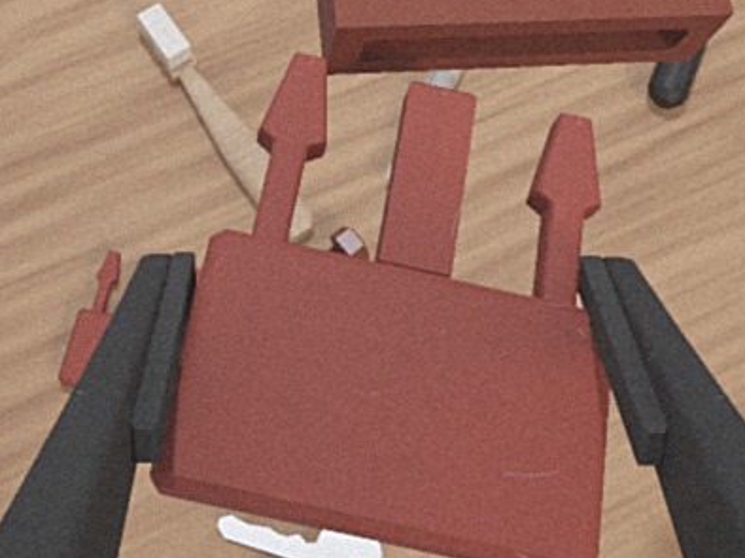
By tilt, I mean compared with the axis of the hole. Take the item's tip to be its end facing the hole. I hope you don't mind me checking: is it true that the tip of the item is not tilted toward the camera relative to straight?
Yes
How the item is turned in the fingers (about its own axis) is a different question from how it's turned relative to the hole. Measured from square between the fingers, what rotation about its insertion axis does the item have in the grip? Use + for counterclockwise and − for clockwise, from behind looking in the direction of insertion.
-7°
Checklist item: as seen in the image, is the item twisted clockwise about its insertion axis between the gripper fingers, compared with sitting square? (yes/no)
Yes
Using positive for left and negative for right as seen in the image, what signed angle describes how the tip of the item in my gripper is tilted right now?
-15°
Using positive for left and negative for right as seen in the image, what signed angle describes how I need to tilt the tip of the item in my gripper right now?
15°
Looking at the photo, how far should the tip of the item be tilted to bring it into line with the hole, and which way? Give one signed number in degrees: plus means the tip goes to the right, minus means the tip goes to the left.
-15°
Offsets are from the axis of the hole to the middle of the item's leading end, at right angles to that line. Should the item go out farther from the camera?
Yes
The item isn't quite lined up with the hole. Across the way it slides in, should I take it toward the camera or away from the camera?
away
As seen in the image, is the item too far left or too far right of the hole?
Too far left
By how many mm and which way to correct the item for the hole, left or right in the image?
10 mm right
